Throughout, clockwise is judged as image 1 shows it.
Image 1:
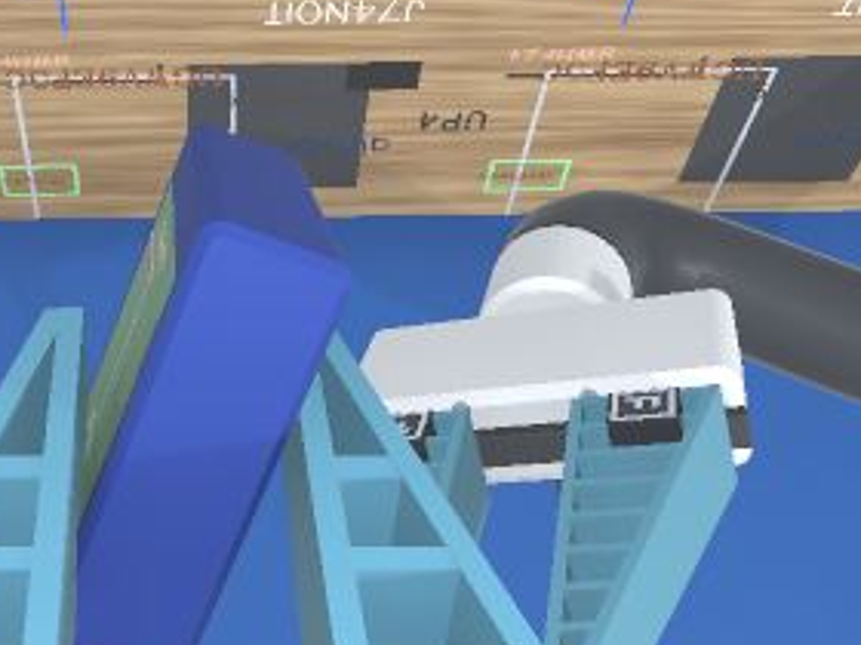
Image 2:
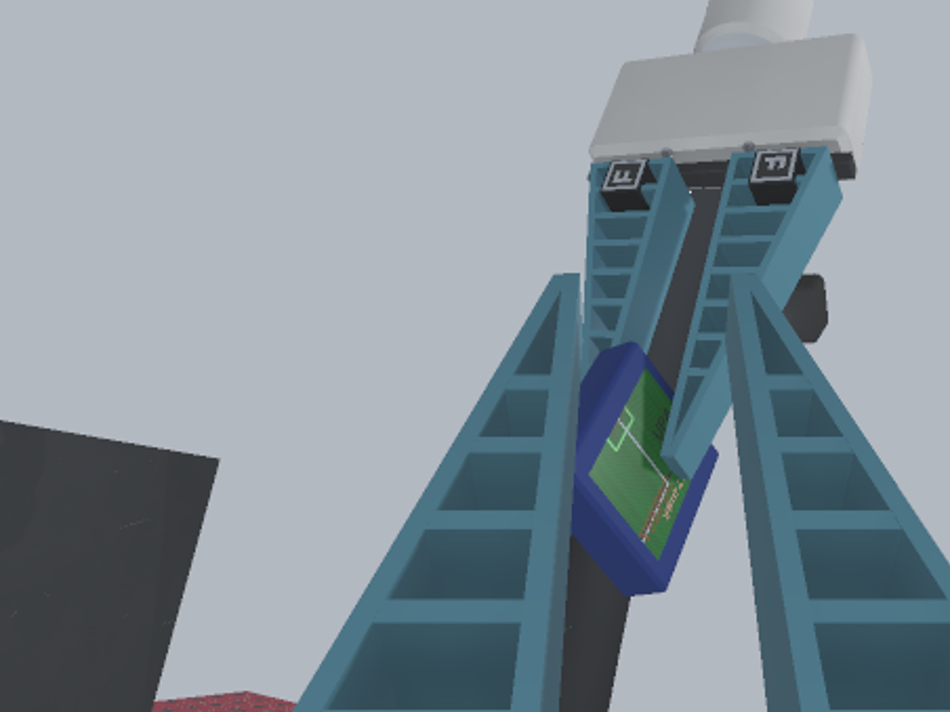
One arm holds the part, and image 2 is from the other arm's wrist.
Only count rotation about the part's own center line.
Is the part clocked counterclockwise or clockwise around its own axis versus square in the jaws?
clockwise

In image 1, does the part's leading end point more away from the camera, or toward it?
away
